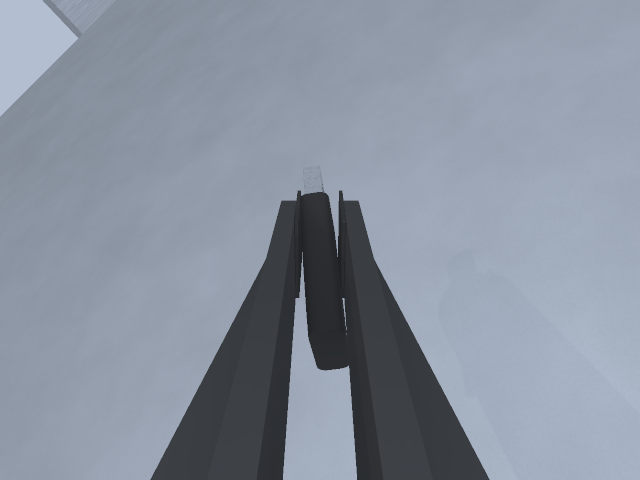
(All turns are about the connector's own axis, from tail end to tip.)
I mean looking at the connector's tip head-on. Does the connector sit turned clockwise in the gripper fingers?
Yes
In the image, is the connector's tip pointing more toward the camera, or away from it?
Away
